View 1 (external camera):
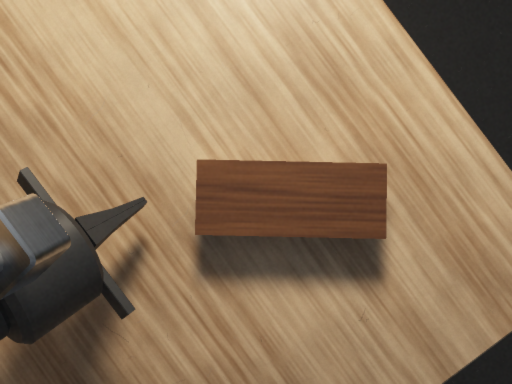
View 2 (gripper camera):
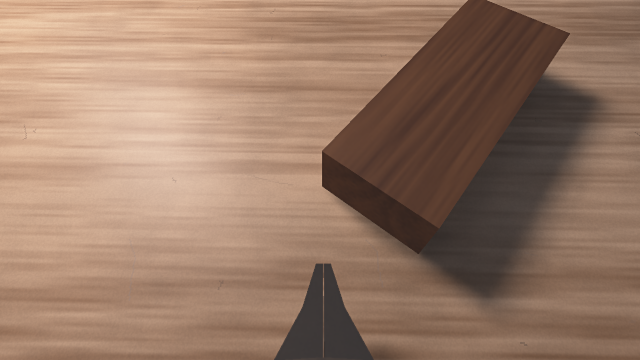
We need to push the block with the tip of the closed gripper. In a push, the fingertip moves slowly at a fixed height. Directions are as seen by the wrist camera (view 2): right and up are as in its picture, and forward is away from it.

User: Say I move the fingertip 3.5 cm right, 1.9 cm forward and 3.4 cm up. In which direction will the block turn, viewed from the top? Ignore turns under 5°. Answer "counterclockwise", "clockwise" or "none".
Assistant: none
